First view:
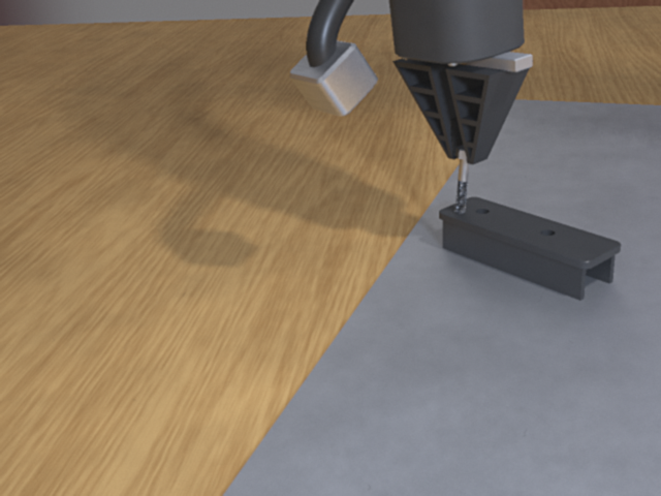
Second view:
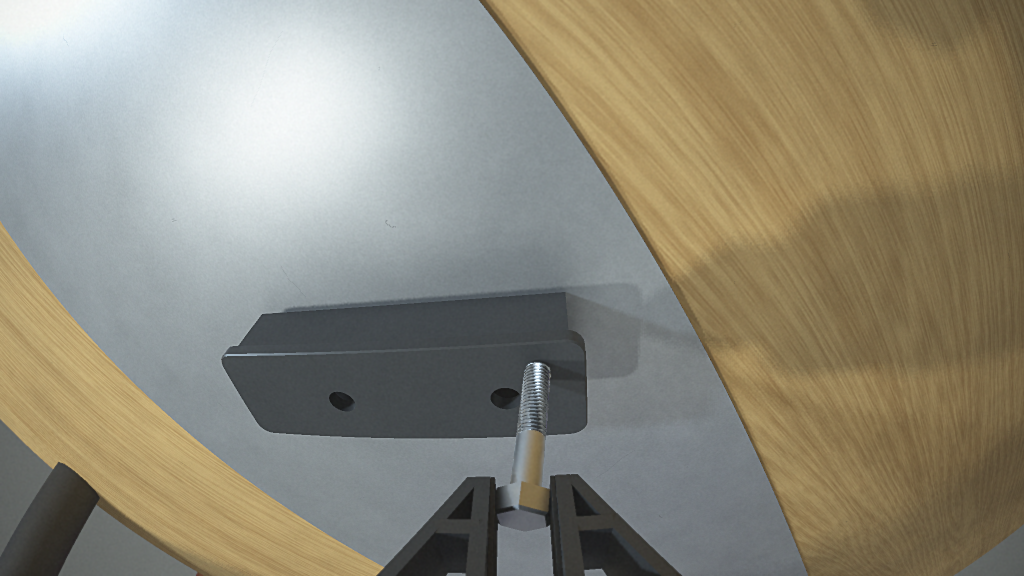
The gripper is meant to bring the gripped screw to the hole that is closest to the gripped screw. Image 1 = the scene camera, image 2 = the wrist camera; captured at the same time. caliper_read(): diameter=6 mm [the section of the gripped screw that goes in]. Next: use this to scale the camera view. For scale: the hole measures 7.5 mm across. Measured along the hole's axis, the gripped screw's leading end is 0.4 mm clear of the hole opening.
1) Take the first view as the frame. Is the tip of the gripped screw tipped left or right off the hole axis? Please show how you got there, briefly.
Tip at [459, 211]
30 mm back along its center line: [465, 159]
If it were straight, that would be at [460, 159]
The difference has a component of 5.2 px right
At about 1.9 px/mm, that's 5.2 / 1.9 = 2.7 mm
Its back end leans asin(2.7 / 30) = 5° that way, so its tip points left
Final answer: left
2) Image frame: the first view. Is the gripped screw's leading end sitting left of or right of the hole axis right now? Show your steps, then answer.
Tip at [459, 211], hole at [482, 211]
Gap along the axis ≈ 0.4 mm
Pushed straight in, it lands at [459, 212]
Its miss has a component of 22.6 px left
Scale that way ≈ 1.85 px/mm
Offset = 22.6 / 1.85 = 12.2 mm
Final answer: left
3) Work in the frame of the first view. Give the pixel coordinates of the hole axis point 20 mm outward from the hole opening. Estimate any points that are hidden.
[482, 176]
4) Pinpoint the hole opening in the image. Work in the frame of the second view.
[505, 398]
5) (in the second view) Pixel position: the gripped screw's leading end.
[537, 370]
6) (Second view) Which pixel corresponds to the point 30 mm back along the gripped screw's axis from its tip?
[525, 488]
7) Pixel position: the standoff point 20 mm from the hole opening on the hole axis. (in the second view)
[500, 466]
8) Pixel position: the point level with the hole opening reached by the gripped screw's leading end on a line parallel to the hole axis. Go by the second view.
[537, 369]
